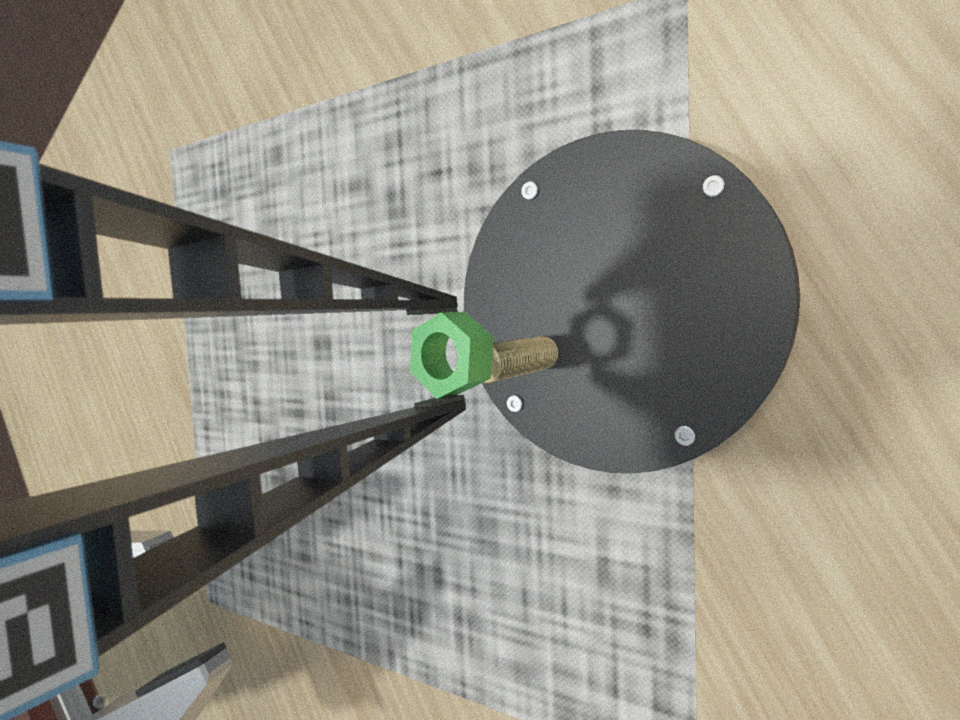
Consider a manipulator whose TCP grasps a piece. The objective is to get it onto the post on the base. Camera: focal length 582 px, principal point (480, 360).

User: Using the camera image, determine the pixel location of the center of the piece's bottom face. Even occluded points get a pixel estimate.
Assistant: (463, 353)
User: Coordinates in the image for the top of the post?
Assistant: (483, 363)
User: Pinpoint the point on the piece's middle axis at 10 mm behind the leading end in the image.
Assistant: (439, 355)
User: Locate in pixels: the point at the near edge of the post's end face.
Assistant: (500, 361)
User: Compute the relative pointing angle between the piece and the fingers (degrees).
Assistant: 4.6°
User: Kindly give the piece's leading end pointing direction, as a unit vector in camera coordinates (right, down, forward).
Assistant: [0.59, -0.08, 0.80]
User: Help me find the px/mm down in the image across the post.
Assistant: 3.4
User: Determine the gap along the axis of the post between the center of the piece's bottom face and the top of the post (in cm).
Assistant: 1.5 cm
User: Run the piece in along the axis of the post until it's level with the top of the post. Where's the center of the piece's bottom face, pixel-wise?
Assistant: (492, 348)
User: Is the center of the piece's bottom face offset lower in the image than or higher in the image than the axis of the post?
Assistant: Higher
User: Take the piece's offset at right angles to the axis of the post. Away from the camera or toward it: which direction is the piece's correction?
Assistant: Away from the camera.
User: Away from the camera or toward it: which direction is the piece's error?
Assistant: Toward the camera.
